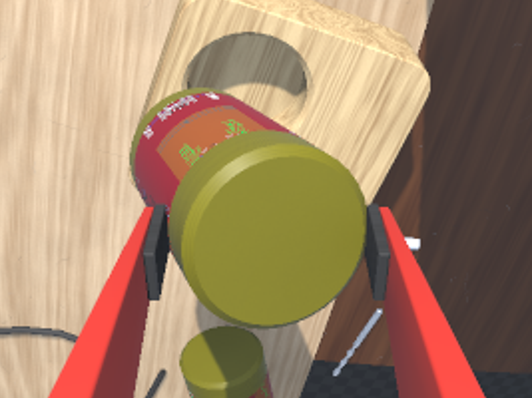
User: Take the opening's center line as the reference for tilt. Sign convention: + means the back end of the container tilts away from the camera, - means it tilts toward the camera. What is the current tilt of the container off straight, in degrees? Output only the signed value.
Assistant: -16.5
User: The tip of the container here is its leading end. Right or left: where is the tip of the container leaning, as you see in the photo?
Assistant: left
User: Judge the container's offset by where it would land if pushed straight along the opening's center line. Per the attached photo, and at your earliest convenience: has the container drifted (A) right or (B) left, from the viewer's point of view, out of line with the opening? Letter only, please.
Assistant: B
